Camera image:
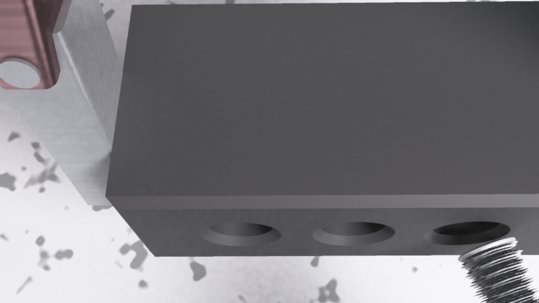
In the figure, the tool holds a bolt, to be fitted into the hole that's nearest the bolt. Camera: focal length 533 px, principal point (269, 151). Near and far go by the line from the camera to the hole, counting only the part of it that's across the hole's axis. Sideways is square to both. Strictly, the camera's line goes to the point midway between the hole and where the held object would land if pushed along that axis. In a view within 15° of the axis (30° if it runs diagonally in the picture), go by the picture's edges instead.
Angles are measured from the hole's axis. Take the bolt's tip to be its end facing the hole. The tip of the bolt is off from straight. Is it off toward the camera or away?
toward
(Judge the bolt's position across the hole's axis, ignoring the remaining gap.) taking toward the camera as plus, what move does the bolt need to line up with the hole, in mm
+1.9 mm
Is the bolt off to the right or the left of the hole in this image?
The right
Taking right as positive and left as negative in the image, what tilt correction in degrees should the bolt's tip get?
16°
